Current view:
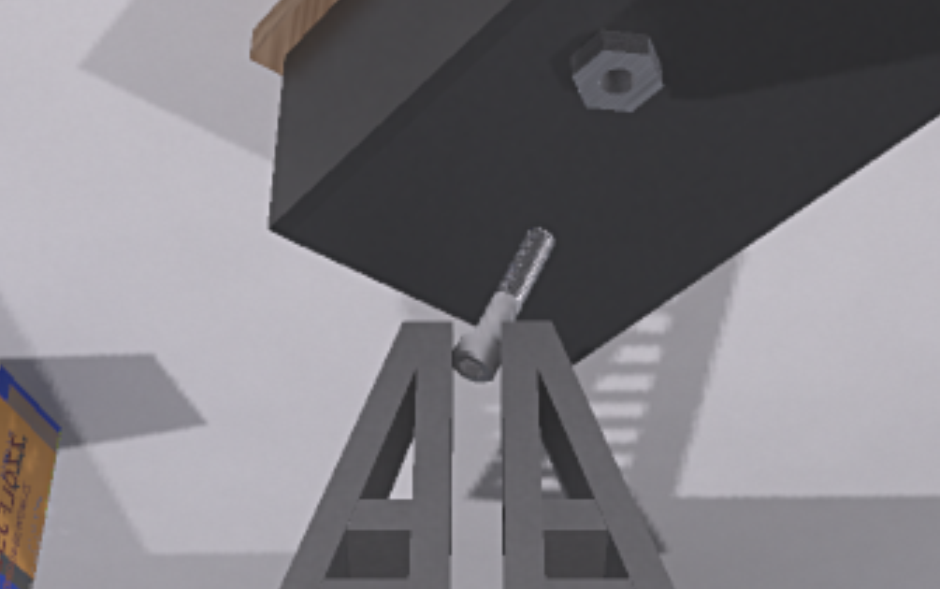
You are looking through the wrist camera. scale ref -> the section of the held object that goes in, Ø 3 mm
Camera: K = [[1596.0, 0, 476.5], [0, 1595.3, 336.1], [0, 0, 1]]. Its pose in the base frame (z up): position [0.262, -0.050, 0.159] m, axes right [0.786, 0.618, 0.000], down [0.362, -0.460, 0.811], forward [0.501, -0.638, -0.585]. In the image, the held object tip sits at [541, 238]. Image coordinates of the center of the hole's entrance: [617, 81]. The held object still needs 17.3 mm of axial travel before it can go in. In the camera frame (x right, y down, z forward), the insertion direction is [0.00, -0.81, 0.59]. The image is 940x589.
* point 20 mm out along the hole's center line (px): [628, 229]
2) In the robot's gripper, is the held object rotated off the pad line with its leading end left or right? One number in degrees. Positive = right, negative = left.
24
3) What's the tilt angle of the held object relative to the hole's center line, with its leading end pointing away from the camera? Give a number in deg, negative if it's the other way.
3
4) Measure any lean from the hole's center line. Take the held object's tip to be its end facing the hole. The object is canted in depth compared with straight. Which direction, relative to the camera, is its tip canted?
Away from the camera
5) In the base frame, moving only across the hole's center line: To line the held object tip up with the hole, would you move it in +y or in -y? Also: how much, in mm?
+y, 8.7 mm
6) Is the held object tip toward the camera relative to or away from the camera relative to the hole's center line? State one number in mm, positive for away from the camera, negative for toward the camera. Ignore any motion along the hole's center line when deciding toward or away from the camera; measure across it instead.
3.9
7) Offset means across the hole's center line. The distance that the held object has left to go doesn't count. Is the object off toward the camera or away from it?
away
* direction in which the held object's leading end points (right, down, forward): [0.40, -0.74, 0.55]
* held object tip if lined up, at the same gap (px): [626, 208]
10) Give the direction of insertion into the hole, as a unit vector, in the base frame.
[0.00, 0.00, -1.00]
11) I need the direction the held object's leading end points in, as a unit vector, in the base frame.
[0.32, 0.24, -0.92]
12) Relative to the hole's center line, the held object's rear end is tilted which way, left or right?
left
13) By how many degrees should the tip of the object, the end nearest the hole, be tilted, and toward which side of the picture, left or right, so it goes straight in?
23° to the left
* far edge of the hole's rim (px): [618, 94]
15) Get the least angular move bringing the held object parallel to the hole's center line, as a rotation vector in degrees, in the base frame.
[-14, 19, 0]
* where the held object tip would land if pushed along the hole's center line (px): [537, 112]
